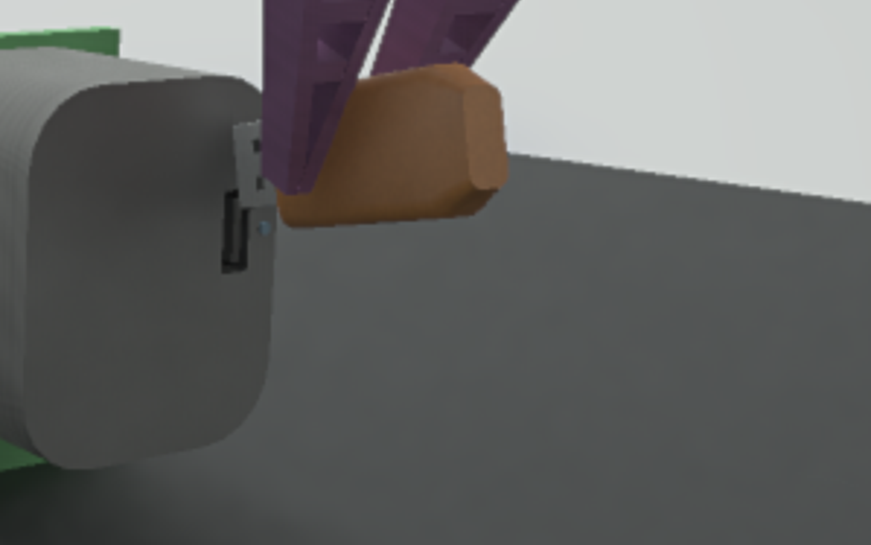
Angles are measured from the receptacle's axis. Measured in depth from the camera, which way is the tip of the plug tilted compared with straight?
Away from the camera
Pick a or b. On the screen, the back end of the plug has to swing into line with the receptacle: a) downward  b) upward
a
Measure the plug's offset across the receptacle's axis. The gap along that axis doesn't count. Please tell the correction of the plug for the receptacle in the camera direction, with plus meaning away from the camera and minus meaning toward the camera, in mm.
+3.5 mm
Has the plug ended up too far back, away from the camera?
No
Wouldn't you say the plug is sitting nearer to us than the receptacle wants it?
Yes
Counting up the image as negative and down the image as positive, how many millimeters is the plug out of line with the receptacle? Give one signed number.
-9.6 mm
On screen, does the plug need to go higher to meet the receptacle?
No
